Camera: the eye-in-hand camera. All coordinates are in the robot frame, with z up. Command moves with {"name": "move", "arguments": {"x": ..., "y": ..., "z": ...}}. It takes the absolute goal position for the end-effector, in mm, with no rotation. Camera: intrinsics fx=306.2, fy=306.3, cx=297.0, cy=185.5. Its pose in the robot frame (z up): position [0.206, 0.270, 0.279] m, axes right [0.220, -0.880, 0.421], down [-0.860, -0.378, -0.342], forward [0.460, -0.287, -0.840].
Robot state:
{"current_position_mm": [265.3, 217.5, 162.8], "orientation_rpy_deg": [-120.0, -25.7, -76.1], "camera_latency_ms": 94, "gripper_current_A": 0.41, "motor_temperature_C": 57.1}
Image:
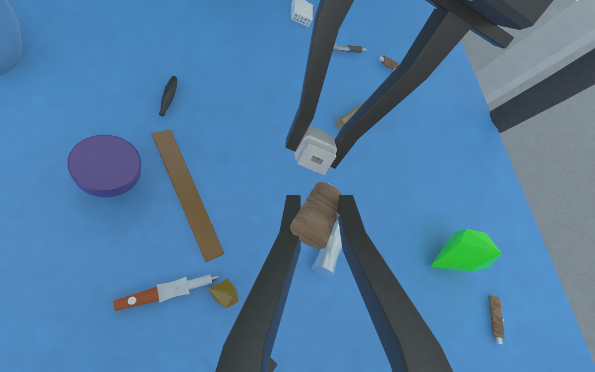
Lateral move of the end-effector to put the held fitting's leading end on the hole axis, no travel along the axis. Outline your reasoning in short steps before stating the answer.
Now at [265.3, 217.5, 162.8]
Move by [1.5, 9.0, 2.4]
x: 265.3 + 1.5 = 266.8
y: 217.5 + 9.0 = 226.5
z: 162.8 + 2.4 = 165.2
Answer: {"name": "move", "arguments": {"x": 266.8, "y": 226.5, "z": 165.2}}

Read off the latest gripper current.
0.41 A
